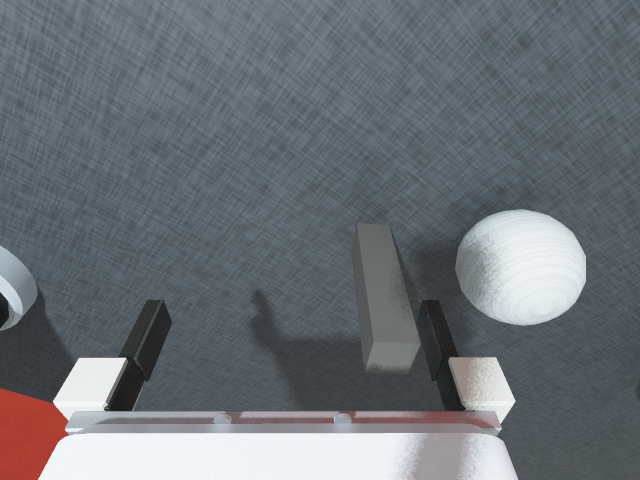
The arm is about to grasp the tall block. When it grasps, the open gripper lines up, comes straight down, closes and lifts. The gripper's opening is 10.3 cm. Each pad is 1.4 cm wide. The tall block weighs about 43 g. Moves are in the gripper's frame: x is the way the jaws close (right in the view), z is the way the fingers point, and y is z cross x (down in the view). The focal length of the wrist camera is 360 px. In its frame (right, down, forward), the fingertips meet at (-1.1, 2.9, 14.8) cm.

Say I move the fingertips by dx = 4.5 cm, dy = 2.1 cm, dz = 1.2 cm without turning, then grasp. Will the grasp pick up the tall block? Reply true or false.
true

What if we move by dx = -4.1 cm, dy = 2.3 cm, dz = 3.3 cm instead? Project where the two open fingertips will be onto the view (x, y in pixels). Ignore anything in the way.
(121, 291) and (318, 291)

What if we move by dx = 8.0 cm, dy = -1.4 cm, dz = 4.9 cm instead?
(356, 215) and (563, 215)

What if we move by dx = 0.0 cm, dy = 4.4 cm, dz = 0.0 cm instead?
(191, 372) and (403, 371)

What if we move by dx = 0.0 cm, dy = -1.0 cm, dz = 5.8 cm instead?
(199, 211) and (397, 212)
